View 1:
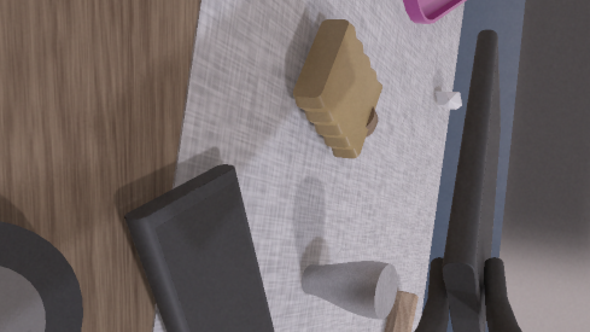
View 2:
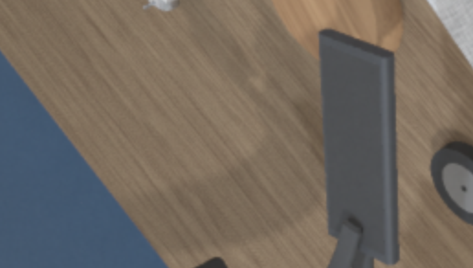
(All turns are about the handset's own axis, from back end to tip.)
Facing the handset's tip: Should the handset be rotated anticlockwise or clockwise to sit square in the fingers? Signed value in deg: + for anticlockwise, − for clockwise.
5
